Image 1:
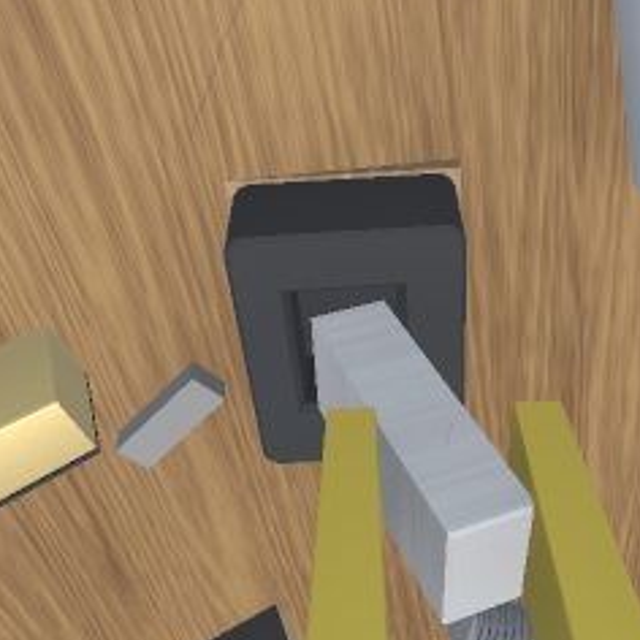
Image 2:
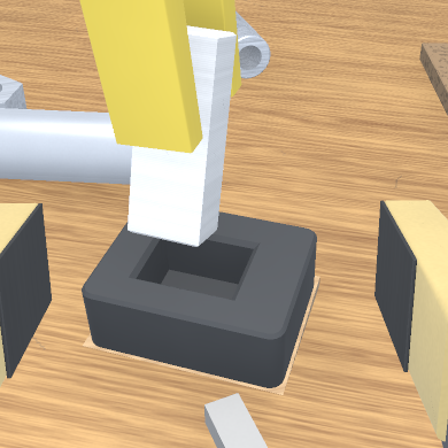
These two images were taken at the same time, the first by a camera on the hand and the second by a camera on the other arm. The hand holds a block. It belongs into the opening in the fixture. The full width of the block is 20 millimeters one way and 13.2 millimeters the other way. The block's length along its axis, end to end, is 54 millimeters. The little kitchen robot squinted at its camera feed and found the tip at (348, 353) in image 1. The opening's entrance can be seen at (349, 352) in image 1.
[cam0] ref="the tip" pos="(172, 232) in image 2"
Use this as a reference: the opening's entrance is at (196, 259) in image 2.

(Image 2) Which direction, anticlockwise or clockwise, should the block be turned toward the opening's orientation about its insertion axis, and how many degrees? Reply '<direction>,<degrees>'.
anticlockwise,2
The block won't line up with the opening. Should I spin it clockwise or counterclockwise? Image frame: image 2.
Spin it 2° counterclockwise.
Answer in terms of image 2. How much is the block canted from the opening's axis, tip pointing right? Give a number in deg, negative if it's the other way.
-9
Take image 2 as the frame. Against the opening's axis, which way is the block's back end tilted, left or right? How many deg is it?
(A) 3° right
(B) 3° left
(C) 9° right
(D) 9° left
C
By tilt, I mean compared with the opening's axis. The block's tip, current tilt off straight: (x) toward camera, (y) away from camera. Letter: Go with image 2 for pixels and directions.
x
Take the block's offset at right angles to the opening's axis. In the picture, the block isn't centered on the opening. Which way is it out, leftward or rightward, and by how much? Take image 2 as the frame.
Leftward, 5.5 mm
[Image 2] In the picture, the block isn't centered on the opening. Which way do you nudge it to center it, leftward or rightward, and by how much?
Rightward, 5.5 mm
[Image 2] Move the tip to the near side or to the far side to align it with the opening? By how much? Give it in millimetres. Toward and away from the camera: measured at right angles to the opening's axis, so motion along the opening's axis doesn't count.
Near side, 2.7 mm
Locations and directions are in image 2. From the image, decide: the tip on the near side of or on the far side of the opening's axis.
Far side
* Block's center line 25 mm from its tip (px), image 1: (405, 441)
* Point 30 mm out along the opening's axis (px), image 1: (352, 463)
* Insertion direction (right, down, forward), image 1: [-0.06, -0.69, 0.72]
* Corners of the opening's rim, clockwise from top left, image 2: (164, 227), (253, 245), (231, 295), (135, 275)
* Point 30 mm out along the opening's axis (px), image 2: (189, 170)
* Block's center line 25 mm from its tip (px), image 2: (180, 141)
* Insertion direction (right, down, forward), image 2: [0.00, 0.81, 0.59]
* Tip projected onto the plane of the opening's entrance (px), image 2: (175, 255)
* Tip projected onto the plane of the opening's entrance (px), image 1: (347, 325)
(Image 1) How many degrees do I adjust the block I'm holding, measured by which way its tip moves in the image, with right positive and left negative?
21°
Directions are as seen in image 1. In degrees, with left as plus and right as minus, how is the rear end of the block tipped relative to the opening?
-21°
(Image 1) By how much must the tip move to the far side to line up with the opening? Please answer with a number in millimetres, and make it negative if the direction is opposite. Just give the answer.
6.1
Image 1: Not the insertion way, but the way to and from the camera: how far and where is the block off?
6.1 mm too close to the camera
